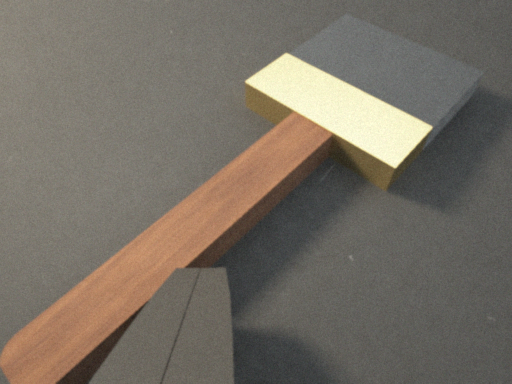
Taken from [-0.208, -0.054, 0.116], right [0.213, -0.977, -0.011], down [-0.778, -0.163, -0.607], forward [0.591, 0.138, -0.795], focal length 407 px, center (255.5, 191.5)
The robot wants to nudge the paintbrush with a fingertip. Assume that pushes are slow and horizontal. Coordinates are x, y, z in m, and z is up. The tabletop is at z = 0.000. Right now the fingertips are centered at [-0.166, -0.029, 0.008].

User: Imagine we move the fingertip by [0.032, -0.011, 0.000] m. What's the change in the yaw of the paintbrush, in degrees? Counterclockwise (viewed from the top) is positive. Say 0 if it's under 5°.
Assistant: 0

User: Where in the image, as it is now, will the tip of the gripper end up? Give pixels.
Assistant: [263, 209]
